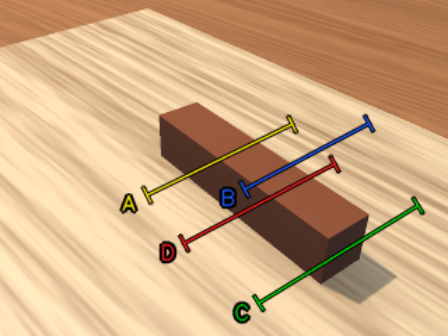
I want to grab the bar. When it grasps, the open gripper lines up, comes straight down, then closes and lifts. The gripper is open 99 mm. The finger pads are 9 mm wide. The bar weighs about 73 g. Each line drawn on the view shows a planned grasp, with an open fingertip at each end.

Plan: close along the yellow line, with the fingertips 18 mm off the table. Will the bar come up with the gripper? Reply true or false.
true
